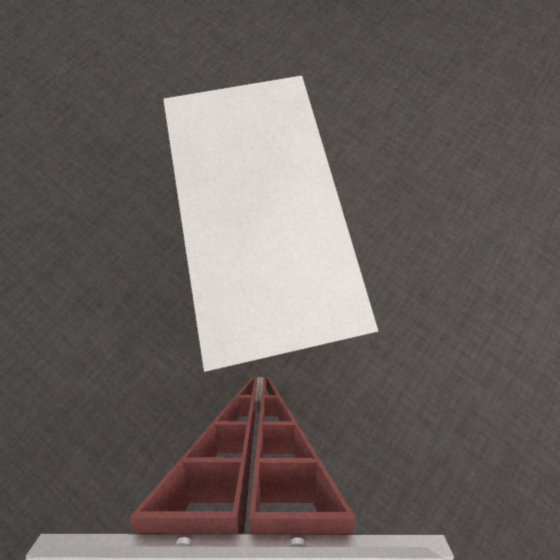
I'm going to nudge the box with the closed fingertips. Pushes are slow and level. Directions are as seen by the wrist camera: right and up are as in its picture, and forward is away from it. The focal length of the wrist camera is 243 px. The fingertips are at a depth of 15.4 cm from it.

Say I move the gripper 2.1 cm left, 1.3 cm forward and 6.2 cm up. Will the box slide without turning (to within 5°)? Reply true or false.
false

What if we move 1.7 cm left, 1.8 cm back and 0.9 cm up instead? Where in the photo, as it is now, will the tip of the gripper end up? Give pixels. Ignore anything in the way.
[227, 379]
